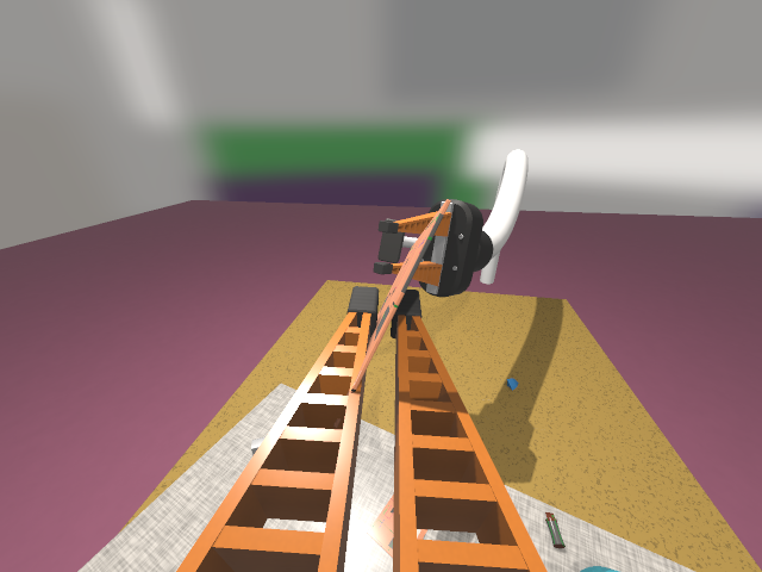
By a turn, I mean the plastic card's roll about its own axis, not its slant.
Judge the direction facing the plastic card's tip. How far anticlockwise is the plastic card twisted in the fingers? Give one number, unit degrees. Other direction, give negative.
22.9

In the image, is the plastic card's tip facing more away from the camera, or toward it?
away
